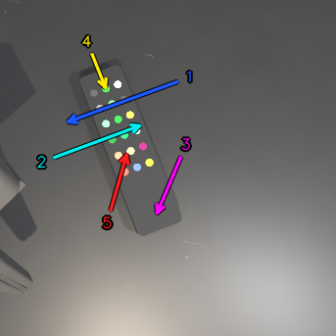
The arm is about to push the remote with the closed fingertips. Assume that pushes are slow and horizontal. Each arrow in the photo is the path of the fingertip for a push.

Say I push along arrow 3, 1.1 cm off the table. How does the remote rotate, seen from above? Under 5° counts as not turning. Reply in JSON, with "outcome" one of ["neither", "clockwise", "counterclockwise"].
{"outcome": "clockwise"}
